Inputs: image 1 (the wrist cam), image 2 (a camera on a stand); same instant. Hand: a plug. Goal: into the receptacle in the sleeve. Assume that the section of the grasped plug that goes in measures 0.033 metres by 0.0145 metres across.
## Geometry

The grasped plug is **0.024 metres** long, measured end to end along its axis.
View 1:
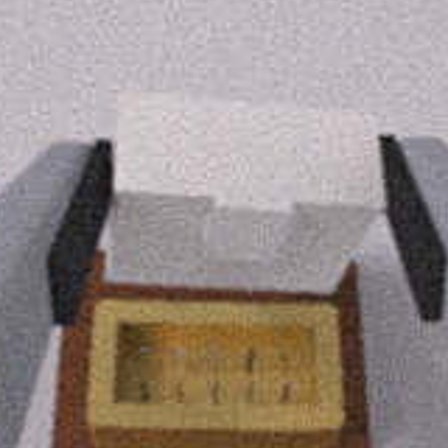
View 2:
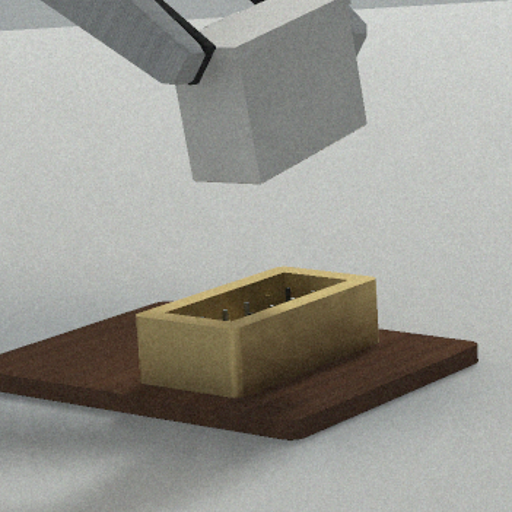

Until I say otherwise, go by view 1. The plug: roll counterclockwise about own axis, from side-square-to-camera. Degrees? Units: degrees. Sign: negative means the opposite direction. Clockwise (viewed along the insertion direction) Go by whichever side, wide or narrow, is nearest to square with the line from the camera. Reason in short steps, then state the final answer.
Across its leading end, its midline runs from (106, 238) to (326, 250)
Square to the camera, that would run from (113, 207) to (324, 282)
So it's rolled about 19° counterclockwise
Final answer: +19
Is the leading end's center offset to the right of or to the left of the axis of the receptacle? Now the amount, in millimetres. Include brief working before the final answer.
Leading end at (218, 245), receptacle at (216, 363)
Gap along the axis ≈ 26.6 mm
Pushed straight in, it lands at (214, 325)
Its miss has a component of 3.5 px left
Scale that way ≈ 5.95 px/mm
Offset = 3.5 / 5.95 = 0.6 mm
Final answer: left, 0.6 mm
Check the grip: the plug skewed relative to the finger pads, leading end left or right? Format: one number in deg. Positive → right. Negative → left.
-12
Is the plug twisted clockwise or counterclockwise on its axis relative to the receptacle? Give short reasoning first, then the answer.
Across its leading end, its midline runs from (106, 238) to (326, 250)
Matched to the receptacle, that would run from (106, 233) to (327, 255)
So it's rolled about 3° counterclockwise
Final answer: counterclockwise
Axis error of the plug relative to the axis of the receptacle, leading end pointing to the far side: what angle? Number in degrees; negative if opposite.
+1
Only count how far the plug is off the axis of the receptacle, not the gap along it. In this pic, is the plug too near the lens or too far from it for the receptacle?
Too far
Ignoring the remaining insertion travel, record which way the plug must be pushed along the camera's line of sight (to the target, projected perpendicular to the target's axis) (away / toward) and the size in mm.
Toward, 7.1 mm
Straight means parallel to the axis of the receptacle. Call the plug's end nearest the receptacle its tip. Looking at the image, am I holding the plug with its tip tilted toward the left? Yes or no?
Yes
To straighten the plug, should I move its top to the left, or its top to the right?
Top to the left
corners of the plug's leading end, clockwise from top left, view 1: (107, 196), (322, 209), (331, 293), (105, 282)
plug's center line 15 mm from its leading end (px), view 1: (238, 189)
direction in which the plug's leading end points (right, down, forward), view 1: [-0.20, 0.61, 0.77]
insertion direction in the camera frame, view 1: [-0.06, 0.63, 0.77]
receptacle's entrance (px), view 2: (258, 295)
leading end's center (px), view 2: (282, 152)
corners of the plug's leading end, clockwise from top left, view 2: (193, 181), (301, 123), (367, 125), (261, 185)
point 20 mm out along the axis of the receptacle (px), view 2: (252, 186)
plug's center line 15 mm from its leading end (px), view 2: (268, 71)
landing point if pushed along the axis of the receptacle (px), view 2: (290, 299)
